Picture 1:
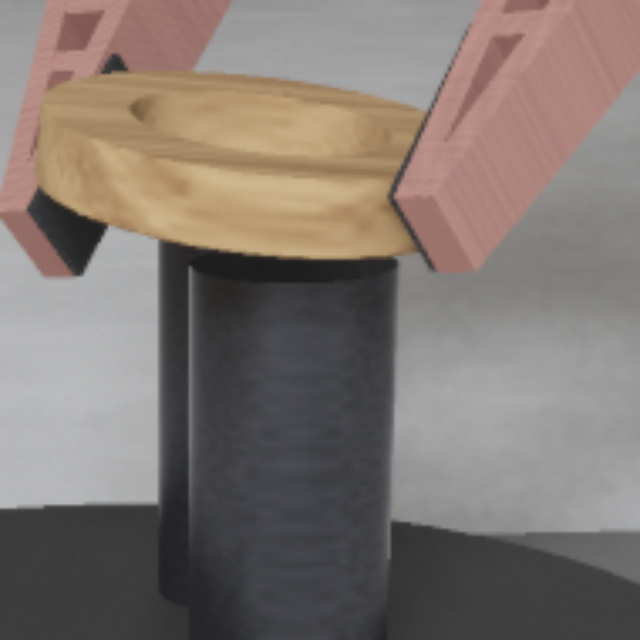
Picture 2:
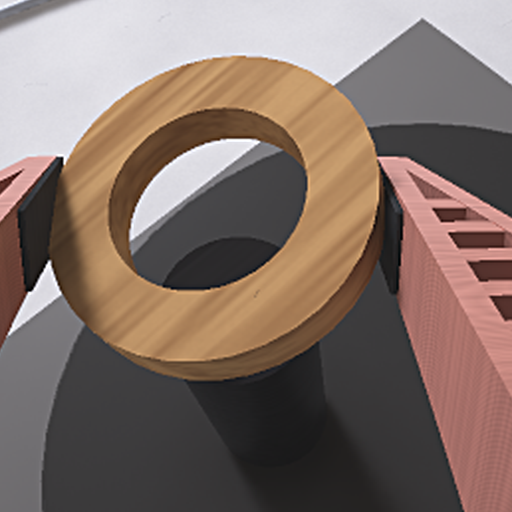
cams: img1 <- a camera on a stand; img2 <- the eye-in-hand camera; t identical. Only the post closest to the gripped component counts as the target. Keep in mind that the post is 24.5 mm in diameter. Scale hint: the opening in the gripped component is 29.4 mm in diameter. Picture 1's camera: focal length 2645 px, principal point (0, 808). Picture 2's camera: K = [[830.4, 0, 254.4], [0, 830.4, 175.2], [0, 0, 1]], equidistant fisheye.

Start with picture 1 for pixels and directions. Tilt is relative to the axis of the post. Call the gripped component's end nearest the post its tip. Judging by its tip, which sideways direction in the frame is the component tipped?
Left
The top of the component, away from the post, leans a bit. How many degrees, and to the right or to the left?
7° to the right
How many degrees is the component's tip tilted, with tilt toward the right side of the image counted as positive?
-7°
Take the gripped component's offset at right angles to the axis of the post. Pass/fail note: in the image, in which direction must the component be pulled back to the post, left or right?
Right
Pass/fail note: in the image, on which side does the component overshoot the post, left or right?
Left
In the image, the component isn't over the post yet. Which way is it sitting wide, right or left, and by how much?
Left, 5.0 mm
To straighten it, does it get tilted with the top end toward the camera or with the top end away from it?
Top away
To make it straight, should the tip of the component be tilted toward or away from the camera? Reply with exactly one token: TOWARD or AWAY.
TOWARD
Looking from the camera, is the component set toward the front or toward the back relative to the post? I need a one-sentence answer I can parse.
It is set toward the front.
